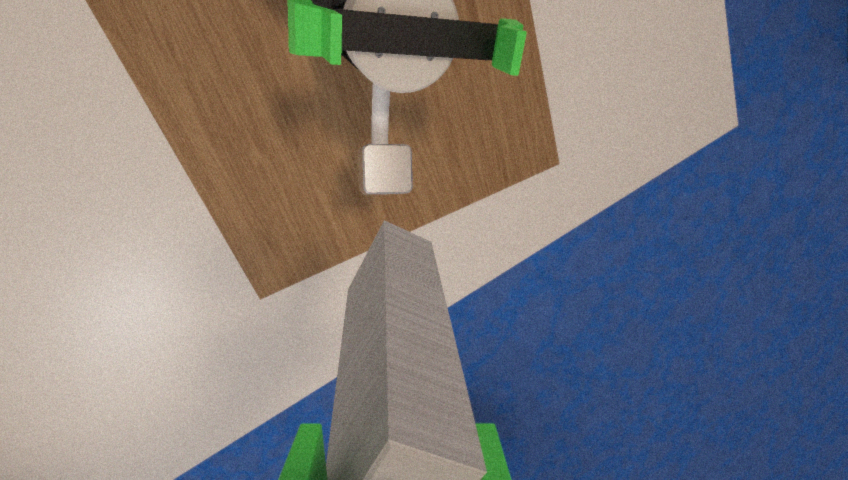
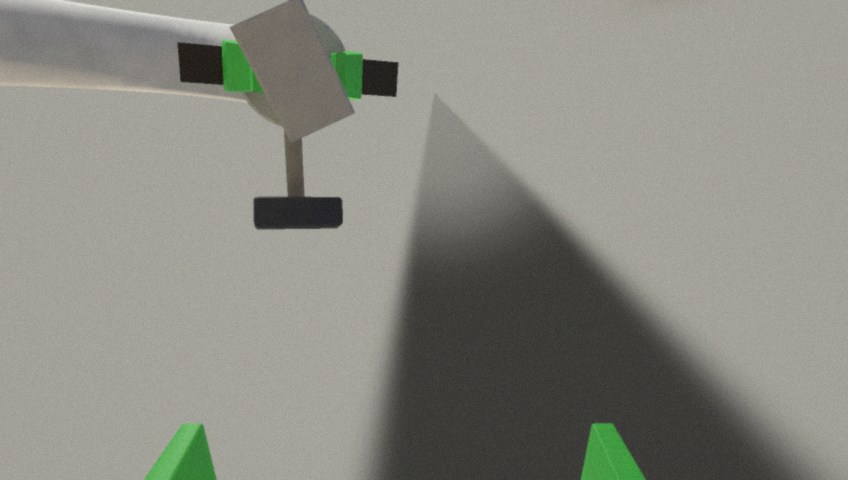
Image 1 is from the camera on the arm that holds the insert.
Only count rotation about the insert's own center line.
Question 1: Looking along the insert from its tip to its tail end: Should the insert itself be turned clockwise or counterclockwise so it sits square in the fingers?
clockwise
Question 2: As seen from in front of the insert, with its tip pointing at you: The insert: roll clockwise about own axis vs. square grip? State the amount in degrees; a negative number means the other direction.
-27.7
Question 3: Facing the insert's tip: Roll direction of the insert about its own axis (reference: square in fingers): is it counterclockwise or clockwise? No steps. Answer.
counterclockwise
